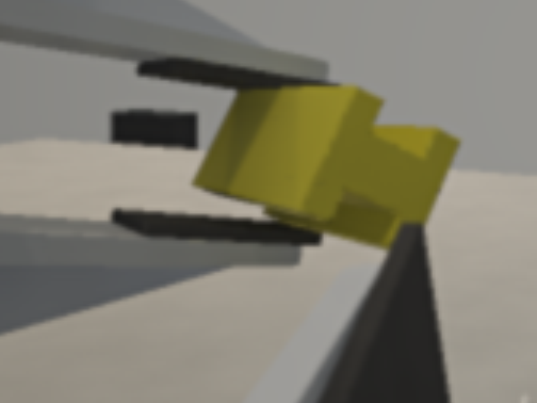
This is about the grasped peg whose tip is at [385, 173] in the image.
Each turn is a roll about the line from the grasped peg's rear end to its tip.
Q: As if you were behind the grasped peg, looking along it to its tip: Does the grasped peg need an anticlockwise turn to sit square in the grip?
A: no
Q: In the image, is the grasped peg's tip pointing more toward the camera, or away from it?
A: toward
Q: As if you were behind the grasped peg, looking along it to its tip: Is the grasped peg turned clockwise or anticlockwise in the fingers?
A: anticlockwise
